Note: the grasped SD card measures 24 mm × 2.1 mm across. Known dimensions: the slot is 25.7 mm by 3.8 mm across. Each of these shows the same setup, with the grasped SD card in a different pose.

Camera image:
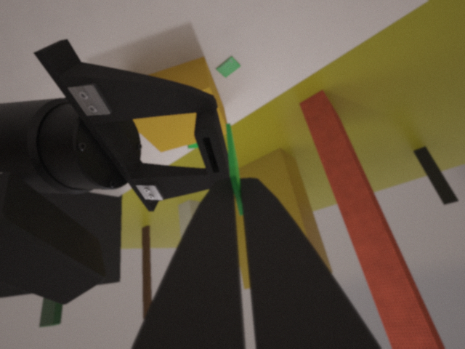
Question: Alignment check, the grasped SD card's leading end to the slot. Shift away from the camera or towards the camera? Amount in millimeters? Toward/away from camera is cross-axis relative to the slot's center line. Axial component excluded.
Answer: away, 17.7 mm
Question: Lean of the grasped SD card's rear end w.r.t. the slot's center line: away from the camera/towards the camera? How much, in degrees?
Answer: away, 1°
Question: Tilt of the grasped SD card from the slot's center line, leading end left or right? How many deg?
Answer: left, 1°
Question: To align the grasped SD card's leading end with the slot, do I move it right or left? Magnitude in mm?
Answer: left, 10.9 mm
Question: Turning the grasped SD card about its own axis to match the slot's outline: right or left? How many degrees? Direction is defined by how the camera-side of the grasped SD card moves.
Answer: left, 1°
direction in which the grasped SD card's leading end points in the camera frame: [-0.07, -0.71, 0.70]
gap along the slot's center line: 13.2 mm

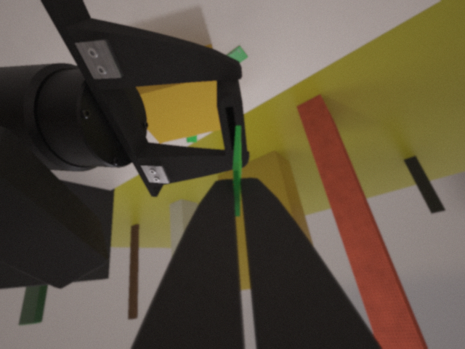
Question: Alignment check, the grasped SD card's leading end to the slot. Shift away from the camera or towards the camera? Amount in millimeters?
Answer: towards, 2.4 mm
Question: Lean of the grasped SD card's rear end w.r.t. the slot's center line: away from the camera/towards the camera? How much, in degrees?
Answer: towards, 5°
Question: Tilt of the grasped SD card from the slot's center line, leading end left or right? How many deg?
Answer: right, 5°
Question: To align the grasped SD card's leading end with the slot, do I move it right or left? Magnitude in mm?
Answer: left, 2.3 mm
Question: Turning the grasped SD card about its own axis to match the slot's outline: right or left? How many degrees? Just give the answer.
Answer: left, 5°
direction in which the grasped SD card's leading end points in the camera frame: [0.05, -0.64, 0.77]
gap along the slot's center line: 12.7 mm
